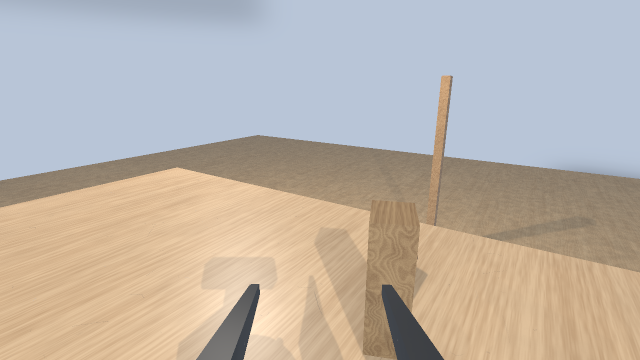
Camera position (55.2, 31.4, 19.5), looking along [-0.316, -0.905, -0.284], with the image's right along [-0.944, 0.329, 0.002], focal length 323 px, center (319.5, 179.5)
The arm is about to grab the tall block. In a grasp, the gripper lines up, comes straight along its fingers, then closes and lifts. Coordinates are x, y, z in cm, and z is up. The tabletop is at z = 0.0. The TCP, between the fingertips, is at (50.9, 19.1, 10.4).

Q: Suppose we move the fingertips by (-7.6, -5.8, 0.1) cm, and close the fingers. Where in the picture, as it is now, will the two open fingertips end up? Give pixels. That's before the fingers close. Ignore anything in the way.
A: (354, 218) and (435, 218)

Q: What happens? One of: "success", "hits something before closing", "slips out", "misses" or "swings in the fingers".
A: success
